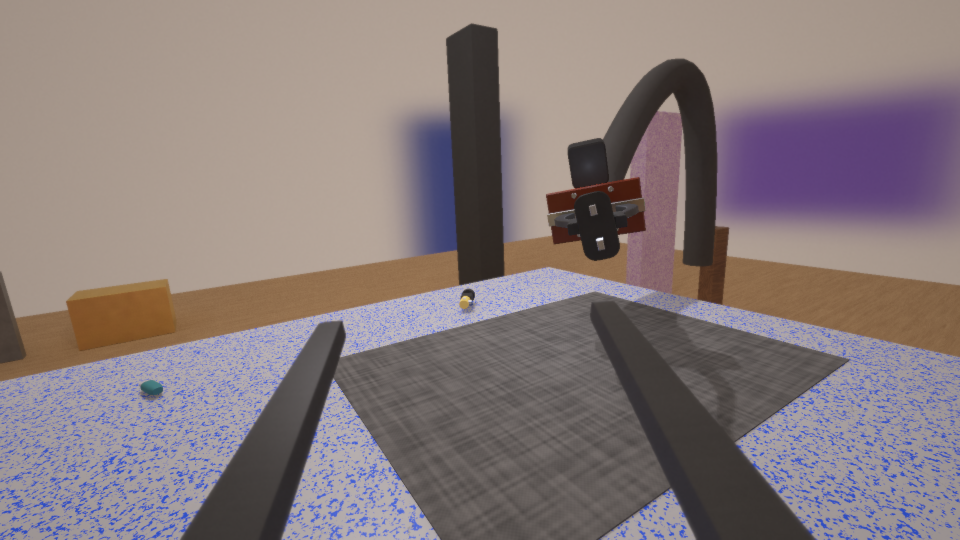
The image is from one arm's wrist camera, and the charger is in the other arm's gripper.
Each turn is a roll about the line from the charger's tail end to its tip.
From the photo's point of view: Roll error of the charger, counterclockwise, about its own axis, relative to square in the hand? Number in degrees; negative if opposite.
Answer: 4
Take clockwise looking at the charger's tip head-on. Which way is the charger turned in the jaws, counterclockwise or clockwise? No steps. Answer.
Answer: counterclockwise
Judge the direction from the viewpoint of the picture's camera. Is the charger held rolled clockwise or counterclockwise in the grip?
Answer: counterclockwise
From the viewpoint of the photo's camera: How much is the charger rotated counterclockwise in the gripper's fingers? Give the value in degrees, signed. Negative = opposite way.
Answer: 4
